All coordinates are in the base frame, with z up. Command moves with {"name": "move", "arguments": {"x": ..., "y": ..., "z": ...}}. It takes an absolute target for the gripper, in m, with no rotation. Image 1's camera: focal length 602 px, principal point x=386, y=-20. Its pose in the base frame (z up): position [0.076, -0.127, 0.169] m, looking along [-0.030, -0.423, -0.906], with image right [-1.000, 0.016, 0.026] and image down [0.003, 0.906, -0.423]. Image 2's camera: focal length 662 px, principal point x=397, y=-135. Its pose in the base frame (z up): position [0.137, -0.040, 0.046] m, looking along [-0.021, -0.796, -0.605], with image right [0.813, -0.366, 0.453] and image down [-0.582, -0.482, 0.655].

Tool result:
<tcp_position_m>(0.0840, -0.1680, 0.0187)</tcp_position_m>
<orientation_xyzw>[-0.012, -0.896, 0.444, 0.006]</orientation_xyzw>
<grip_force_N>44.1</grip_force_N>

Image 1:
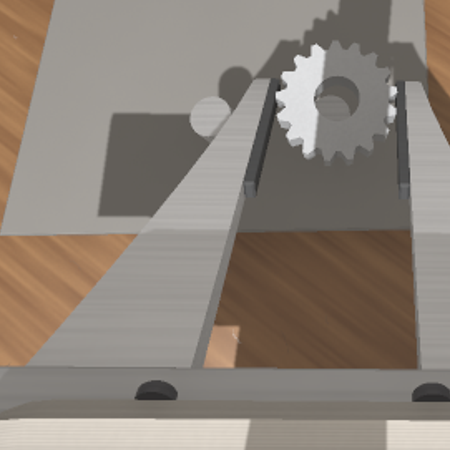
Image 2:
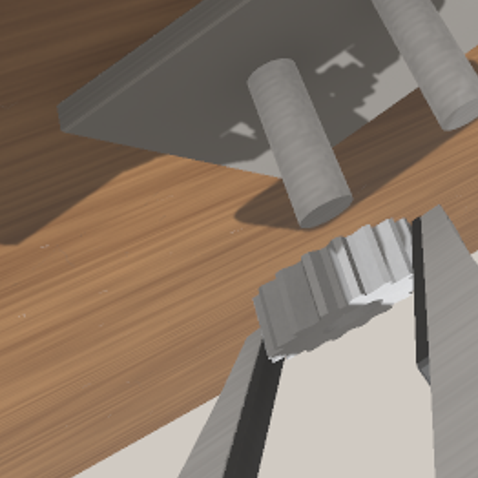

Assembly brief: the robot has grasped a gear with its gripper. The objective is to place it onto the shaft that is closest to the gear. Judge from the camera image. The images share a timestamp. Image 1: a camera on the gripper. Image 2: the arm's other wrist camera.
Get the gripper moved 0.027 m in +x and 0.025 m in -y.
{"name": "move", "arguments": {"x": 0.1110, "y": -0.1930, "z": 0.0187}}
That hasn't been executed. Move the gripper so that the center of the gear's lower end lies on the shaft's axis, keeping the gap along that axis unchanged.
{"name": "move", "arguments": {"x": 0.0862, "y": -0.1676, "z": 0.0187}}
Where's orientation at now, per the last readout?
[-0.012, -0.896, 0.444, 0.006]
